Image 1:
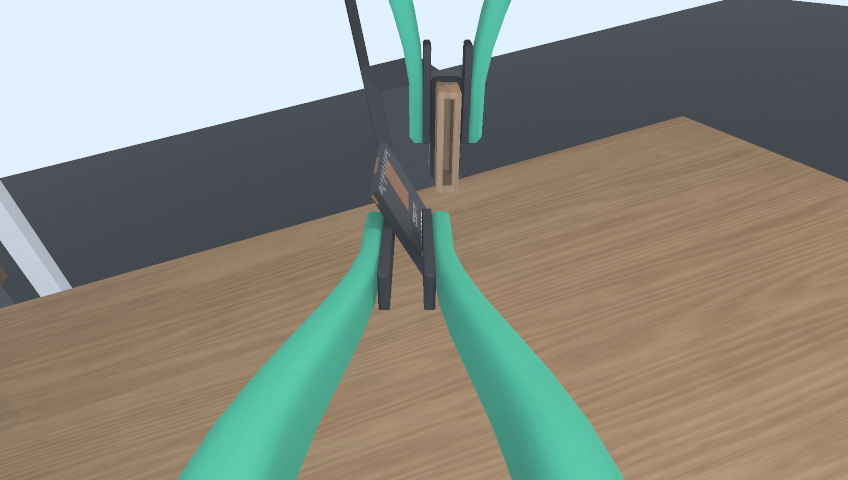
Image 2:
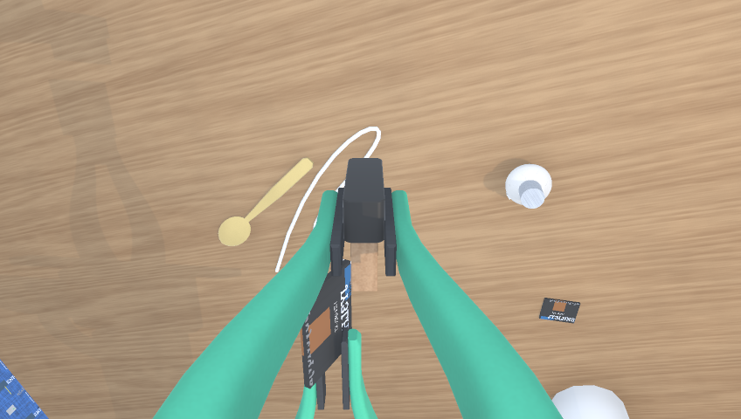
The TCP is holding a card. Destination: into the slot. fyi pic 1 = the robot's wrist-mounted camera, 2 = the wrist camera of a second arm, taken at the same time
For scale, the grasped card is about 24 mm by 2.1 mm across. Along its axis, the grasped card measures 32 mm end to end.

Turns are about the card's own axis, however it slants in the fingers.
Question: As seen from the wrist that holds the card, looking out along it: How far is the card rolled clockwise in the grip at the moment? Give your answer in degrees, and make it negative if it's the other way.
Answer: -29

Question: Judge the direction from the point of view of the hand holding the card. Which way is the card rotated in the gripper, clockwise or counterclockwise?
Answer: counterclockwise

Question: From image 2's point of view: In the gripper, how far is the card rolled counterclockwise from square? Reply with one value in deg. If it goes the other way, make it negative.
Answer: -29
